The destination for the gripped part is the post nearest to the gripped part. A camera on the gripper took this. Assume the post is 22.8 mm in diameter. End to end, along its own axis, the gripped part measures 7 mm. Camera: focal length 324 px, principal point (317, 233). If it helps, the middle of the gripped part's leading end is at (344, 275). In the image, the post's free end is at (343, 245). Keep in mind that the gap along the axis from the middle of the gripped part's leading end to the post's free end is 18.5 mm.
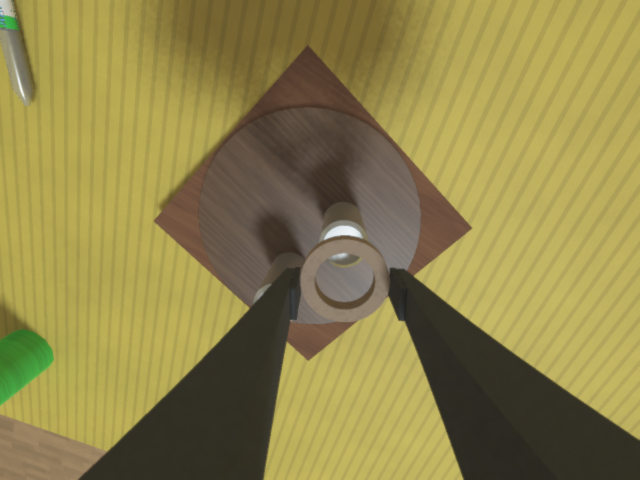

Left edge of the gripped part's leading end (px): (302, 277)
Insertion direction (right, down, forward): [0.07, -0.27, 0.96]
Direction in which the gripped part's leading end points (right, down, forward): [0.06, -0.26, 0.96]
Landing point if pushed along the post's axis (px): (343, 259)
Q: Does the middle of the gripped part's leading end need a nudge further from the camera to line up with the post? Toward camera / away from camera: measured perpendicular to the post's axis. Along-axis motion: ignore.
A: No
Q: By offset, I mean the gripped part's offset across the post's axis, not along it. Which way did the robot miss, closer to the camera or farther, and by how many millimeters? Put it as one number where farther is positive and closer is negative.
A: +6.6 mm
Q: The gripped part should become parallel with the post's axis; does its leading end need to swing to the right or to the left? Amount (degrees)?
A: Right, 1°
